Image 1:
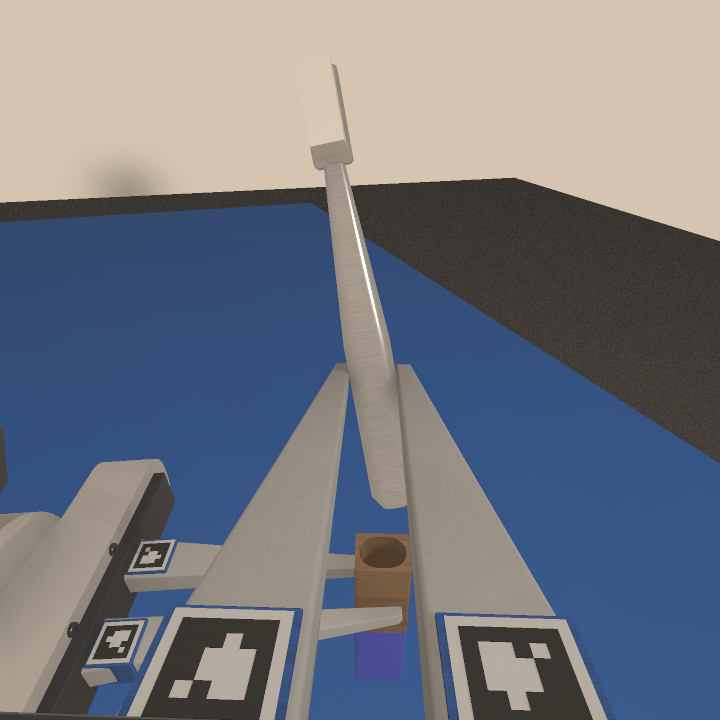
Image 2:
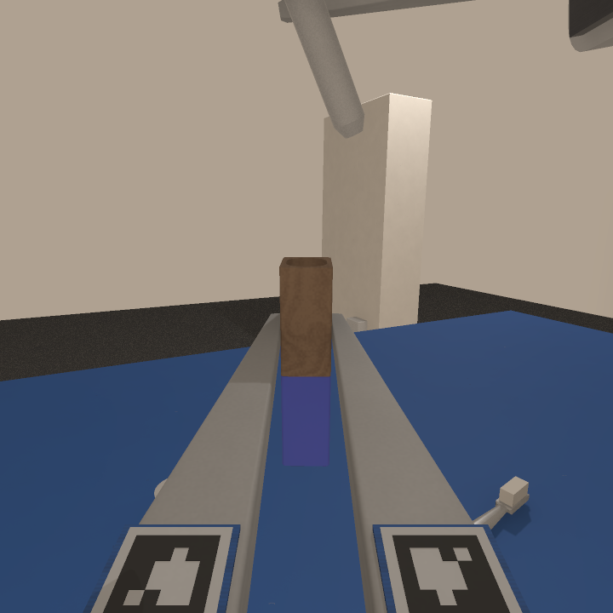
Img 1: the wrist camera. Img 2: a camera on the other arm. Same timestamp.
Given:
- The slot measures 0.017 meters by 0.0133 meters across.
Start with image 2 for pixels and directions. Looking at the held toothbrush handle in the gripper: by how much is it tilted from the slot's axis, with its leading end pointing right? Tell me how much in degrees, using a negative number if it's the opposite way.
23.6
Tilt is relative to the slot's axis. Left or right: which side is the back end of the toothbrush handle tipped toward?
Left
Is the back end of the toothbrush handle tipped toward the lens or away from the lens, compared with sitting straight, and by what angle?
Toward the lens, 12.9°
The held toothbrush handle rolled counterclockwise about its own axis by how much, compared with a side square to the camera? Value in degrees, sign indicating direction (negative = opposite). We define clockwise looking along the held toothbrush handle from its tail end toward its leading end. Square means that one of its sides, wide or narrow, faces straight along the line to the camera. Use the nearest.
3.6
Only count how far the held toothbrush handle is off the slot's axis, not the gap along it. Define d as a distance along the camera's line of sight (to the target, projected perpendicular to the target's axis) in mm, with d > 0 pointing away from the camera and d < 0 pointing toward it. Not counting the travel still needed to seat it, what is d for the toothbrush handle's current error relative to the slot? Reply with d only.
3
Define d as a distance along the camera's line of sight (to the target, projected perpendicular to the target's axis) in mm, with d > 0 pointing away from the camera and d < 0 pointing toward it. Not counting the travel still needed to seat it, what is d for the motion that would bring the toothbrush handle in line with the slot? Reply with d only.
-3
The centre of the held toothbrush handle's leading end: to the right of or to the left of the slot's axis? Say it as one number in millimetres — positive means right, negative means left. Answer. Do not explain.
14
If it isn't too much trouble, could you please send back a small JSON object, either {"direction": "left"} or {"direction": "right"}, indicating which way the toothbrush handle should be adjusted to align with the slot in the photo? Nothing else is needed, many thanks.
{"direction": "left"}
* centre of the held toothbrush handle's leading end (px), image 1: (396, 504)
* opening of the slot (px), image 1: (382, 551)
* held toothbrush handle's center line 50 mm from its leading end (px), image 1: (365, 339)
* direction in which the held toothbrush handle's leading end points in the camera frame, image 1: [0.18, 0.98, 0.10]
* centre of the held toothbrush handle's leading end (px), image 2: (353, 133)
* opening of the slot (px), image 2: (306, 262)
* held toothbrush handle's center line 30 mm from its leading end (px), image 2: (314, 28)
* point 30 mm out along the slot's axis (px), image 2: (306, 165)
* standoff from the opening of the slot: 39 mm
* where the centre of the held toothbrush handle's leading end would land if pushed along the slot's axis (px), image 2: (349, 261)
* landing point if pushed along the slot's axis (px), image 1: (391, 587)
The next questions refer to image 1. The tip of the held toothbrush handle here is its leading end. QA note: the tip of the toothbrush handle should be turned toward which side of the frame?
Left
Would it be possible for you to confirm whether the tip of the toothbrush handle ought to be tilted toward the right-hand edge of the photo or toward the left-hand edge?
It ought to be tilted toward the left-hand edge.
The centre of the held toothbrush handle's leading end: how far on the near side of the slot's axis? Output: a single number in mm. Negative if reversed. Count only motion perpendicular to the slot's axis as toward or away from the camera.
14
